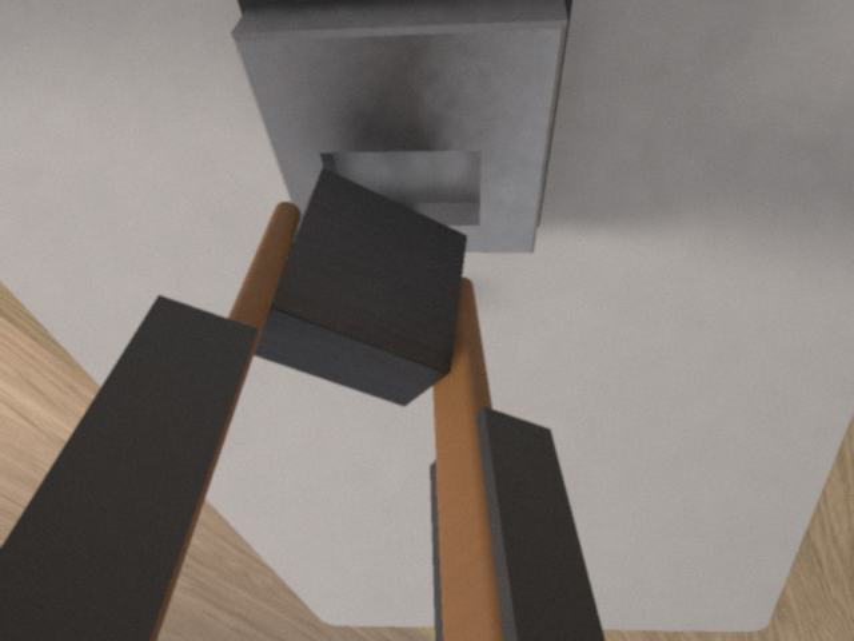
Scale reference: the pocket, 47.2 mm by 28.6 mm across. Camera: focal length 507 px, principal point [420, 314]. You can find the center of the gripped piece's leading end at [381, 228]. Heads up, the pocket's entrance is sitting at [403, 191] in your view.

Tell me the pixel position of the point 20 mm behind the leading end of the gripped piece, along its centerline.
[367, 282]

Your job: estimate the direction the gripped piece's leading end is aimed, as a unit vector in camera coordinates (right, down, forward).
[0.14, -0.82, 0.56]

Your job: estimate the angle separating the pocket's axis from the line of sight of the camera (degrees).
40

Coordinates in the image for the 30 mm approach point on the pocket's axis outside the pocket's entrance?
[392, 262]

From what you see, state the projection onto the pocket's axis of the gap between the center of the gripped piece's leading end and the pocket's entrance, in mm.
16.8

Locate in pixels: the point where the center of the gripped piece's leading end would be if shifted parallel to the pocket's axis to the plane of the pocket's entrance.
[388, 191]

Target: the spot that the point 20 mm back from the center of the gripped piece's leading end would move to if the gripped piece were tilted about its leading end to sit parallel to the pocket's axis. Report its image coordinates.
[371, 280]

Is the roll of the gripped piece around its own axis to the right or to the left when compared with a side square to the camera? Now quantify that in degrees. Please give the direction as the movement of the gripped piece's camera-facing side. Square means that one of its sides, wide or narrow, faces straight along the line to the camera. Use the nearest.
13° right

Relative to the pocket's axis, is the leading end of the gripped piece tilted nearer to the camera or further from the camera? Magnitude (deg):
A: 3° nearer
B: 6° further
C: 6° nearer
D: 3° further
A

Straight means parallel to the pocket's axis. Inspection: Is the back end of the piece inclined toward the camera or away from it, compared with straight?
The back end is inclined 3° away from the camera.

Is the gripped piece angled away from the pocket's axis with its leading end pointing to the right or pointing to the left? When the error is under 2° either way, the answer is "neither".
right

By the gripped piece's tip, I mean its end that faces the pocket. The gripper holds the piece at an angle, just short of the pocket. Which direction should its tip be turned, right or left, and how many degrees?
Left, 3 degrees

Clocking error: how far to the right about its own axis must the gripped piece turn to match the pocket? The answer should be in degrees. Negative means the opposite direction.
-31
